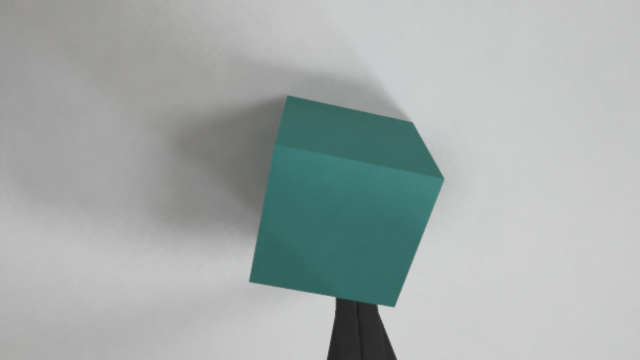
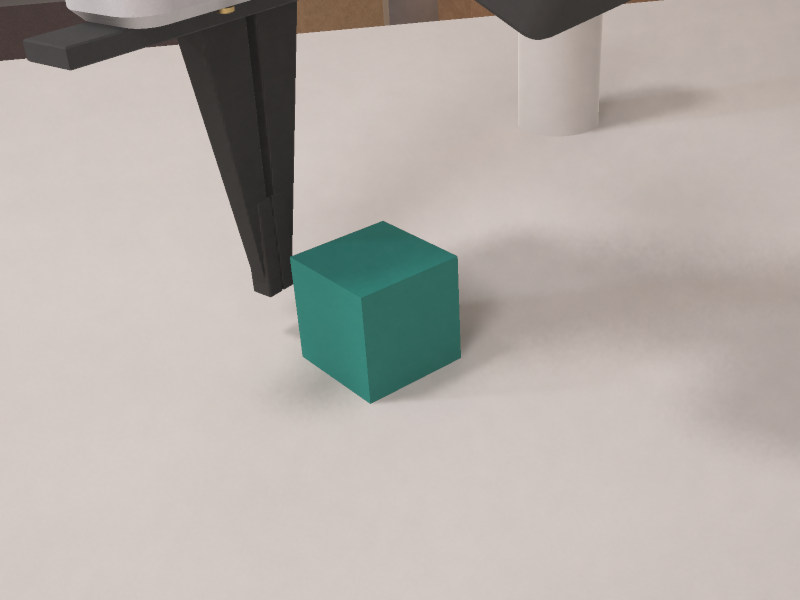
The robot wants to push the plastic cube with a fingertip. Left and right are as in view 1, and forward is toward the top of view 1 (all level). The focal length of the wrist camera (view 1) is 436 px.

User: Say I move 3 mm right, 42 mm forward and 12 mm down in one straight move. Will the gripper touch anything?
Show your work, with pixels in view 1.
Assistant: Path of the gripper's tip: (355, 305) to (367, 170)
Height above the table: 18 mm to 6 mm
After 15 mm, a finger hits the plastic cube at (388, 276).
Answer: Yes

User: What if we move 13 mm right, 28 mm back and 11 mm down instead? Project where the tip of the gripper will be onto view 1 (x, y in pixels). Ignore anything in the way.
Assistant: (386, 343)
